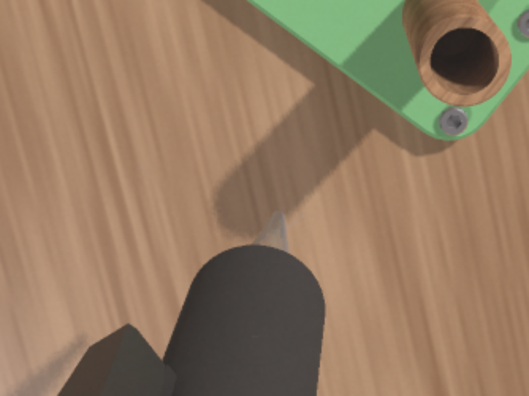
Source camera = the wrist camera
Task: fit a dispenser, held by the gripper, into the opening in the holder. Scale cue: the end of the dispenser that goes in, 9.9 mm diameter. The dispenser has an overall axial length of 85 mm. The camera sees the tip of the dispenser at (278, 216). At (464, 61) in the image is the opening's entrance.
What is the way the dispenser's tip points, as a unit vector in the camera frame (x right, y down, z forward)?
[0.02, -0.21, 0.98]

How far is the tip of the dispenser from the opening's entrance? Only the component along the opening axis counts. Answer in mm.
Hard to tell when looking along the axis: probably 0 to 13 mm. A look from the side would settle it.

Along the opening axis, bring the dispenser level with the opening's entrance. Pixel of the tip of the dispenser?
(280, 203)

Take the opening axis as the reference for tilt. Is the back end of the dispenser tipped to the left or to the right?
left

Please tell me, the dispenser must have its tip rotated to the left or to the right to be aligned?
To the left.

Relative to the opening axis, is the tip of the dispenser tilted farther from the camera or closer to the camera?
closer

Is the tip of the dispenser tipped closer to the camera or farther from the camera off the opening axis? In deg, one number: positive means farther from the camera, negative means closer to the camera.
-2

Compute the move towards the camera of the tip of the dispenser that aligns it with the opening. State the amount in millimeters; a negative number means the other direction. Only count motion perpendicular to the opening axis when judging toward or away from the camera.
19.1
